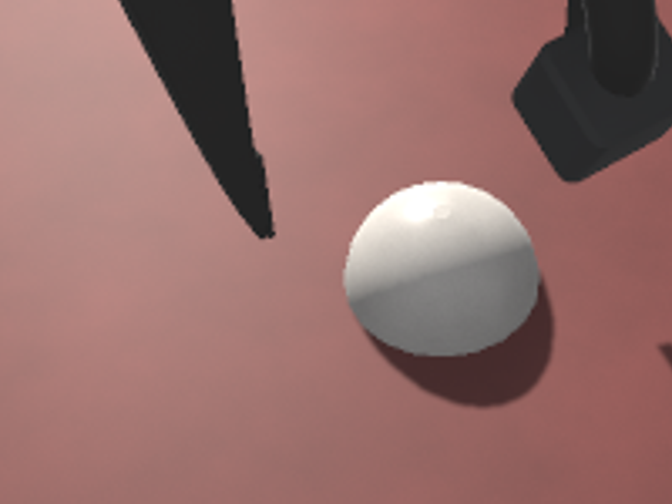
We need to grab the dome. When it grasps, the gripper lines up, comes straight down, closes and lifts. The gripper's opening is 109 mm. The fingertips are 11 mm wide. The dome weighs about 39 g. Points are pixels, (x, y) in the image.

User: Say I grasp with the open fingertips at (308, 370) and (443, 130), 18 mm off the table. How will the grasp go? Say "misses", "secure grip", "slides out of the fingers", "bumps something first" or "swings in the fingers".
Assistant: slides out of the fingers
